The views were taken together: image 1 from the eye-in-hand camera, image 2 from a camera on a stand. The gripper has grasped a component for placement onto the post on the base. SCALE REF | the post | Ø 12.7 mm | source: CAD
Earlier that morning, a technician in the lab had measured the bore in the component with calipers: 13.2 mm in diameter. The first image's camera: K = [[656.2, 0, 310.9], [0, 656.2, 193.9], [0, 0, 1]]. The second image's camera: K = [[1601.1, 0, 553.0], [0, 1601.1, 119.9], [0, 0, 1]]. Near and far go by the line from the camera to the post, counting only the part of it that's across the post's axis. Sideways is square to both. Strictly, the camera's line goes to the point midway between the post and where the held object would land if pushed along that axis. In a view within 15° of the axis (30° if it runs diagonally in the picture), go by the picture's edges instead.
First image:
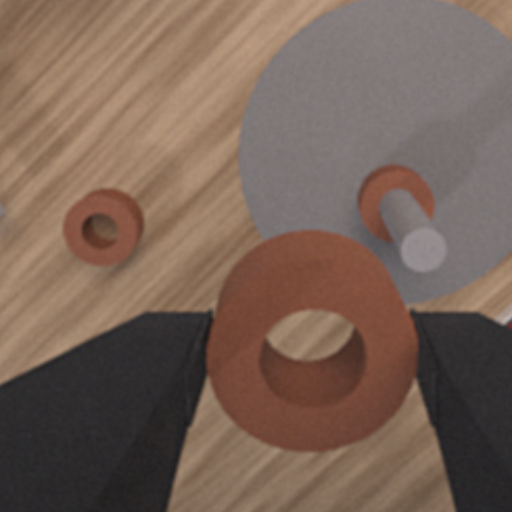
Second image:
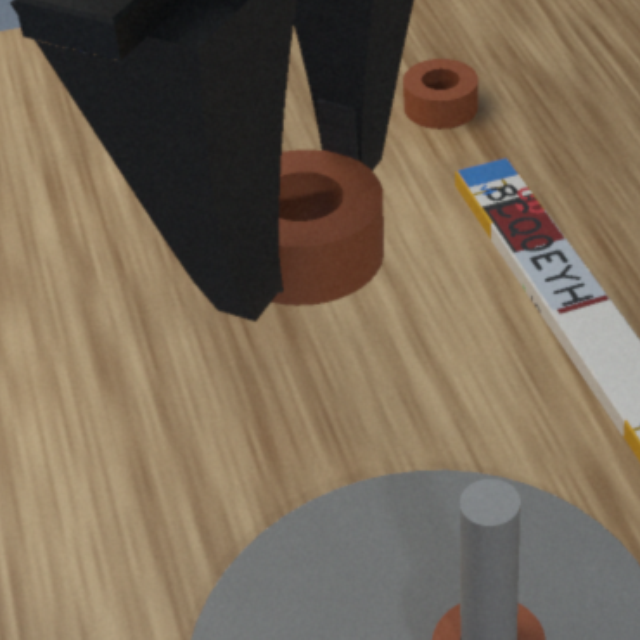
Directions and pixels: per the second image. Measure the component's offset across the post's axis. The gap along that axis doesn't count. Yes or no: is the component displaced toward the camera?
Yes

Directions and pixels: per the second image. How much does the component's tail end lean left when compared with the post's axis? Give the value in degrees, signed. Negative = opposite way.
-1

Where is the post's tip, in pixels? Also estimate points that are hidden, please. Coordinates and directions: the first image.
(423, 250)

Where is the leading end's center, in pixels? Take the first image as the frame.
(308, 317)

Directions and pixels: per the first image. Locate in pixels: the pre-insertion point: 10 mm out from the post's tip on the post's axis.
(431, 262)

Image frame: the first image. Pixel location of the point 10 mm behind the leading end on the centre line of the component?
(312, 351)

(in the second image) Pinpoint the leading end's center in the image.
(304, 255)

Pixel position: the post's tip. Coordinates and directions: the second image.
(490, 502)

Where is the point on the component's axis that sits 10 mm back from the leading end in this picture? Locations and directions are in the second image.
(302, 206)

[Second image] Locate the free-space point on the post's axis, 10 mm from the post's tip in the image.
(490, 469)

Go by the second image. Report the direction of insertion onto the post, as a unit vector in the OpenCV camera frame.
[-0.03, 0.81, 0.58]

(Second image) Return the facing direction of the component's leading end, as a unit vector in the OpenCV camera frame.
[-0.05, 0.83, 0.56]

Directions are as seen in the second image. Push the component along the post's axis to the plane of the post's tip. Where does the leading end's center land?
(332, 595)

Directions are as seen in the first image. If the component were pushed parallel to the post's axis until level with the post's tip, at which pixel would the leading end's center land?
(301, 183)
